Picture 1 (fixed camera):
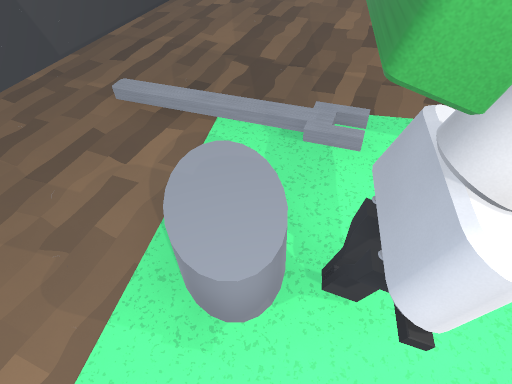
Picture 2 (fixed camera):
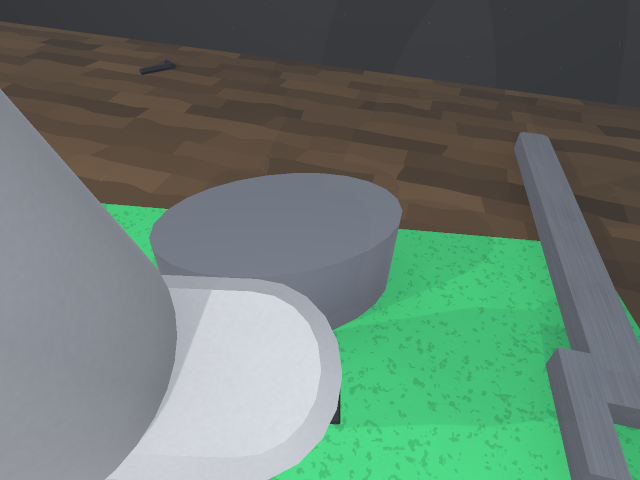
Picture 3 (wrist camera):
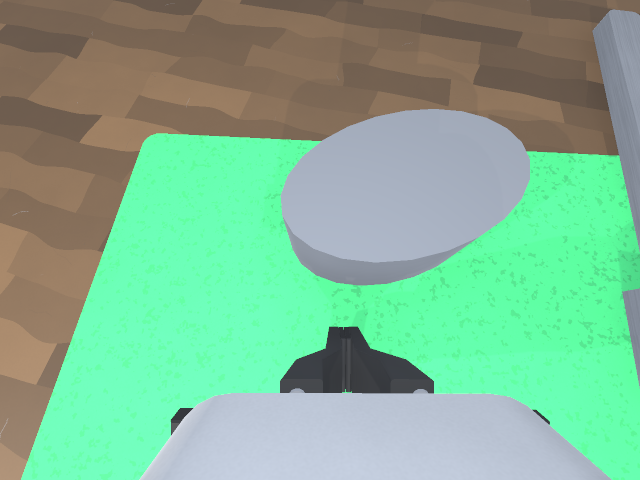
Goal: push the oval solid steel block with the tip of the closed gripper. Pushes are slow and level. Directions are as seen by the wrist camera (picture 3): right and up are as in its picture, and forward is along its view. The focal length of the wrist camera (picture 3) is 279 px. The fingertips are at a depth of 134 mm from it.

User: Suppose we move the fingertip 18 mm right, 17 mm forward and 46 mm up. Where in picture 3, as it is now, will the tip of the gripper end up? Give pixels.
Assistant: (373, 253)

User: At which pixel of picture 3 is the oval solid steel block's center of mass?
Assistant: (395, 201)

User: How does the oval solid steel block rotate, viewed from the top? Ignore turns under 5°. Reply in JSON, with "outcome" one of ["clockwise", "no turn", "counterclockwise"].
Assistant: {"outcome": "no turn"}
